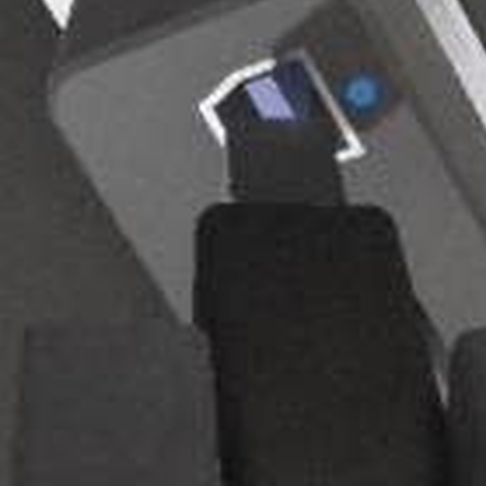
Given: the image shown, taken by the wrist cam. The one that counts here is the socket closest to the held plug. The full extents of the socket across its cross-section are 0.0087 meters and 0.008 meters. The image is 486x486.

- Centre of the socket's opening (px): [277, 120]
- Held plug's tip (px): [274, 163]
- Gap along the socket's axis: 4.9 mm
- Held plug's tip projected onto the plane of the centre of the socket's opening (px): [276, 120]
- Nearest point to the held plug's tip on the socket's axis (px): [274, 163]
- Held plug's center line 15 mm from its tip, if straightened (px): [266, 319]
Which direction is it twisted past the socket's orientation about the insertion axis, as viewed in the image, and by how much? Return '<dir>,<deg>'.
clockwise,29
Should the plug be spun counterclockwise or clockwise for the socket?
Counterclockwise
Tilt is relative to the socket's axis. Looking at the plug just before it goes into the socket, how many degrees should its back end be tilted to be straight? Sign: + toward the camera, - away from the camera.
-4°
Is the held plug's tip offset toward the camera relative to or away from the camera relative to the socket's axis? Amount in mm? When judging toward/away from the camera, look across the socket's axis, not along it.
0.0 mm
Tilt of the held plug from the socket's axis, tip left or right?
Left
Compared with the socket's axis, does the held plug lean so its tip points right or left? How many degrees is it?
Left, 7°
